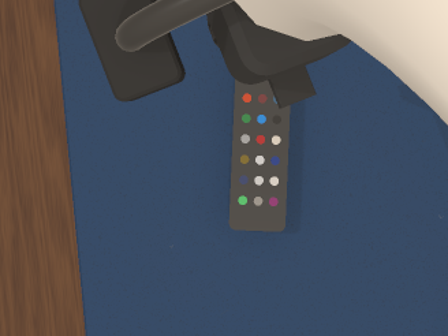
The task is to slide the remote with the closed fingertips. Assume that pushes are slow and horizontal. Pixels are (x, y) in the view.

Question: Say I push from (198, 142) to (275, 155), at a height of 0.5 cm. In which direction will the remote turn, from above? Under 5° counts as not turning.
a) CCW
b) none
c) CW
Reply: a
